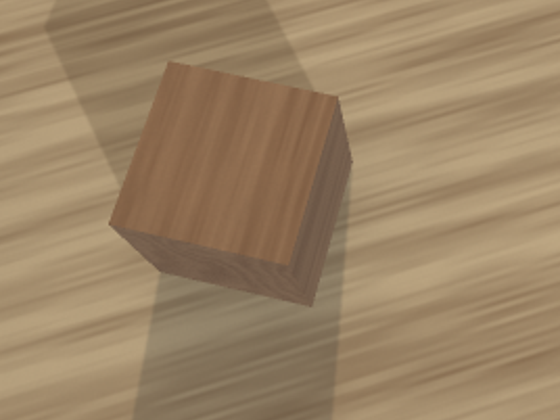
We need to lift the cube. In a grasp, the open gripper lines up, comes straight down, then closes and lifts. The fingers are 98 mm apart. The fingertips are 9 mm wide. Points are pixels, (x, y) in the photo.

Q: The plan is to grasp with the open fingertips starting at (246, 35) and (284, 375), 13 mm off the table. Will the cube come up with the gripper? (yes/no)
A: yes
